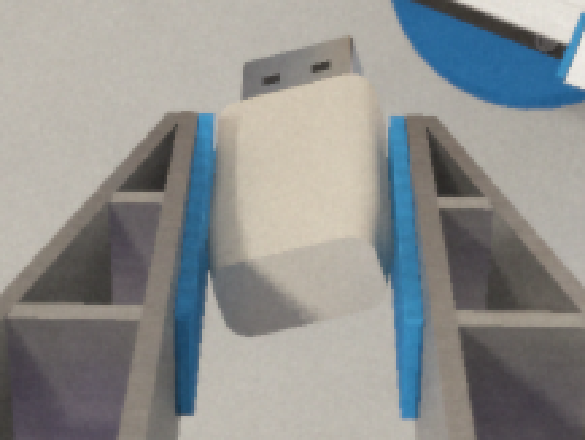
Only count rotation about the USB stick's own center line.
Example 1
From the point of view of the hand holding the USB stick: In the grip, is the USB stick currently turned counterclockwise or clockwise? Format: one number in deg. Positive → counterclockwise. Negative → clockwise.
17.2
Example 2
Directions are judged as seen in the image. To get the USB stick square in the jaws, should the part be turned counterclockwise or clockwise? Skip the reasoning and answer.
Clockwise
